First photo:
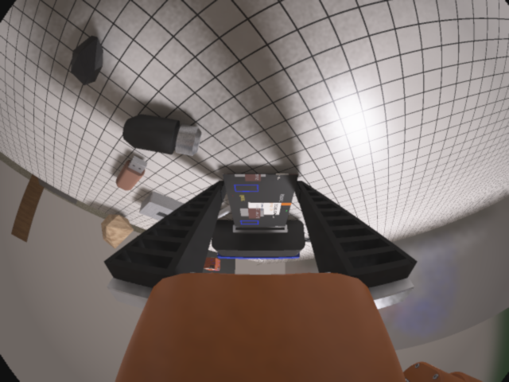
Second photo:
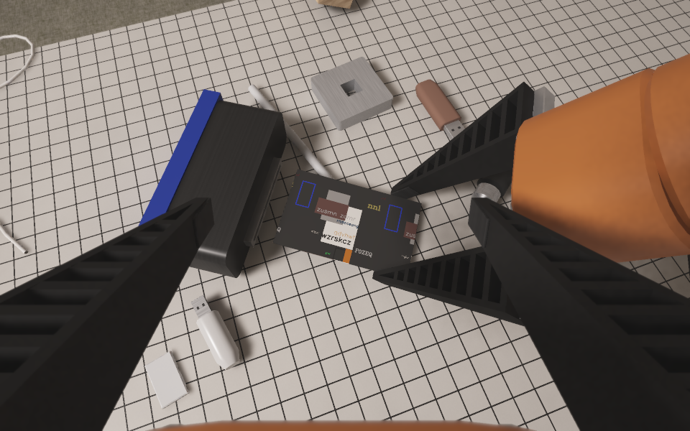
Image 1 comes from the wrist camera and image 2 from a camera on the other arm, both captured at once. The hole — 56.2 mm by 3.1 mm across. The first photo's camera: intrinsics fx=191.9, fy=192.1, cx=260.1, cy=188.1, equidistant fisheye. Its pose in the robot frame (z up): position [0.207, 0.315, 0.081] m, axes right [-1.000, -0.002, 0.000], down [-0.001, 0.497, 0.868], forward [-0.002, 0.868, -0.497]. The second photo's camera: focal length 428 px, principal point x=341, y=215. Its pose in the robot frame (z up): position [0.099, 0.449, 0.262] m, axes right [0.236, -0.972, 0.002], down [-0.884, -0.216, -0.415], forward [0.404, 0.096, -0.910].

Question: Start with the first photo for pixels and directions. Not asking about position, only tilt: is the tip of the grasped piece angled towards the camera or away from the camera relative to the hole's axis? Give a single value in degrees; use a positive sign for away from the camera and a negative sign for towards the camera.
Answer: -6.5
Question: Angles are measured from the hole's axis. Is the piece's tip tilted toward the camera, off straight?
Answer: Yes.
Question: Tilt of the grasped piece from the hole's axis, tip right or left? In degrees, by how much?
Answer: 0.3 deg left
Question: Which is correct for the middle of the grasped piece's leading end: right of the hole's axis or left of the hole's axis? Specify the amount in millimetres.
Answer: 0.1 mm left
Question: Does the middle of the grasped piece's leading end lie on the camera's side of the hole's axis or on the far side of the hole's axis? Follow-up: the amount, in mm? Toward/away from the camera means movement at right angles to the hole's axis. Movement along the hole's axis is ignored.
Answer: 1.2 mm to the camera's side
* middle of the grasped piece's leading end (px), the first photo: x=260, y=226
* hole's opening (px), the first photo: x=260, y=228
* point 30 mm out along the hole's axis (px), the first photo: x=260, y=219
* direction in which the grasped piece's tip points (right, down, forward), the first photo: [-0.01, 0.59, 0.81]
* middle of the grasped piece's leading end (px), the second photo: x=285, y=204
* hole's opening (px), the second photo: x=267, y=201
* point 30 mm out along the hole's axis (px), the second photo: x=312, y=211
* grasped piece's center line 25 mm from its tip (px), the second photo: x=323, y=215
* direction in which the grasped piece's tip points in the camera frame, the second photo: [-0.96, -0.27, 0.00]
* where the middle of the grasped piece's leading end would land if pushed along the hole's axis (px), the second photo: x=267, y=200
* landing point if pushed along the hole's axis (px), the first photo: x=260, y=229
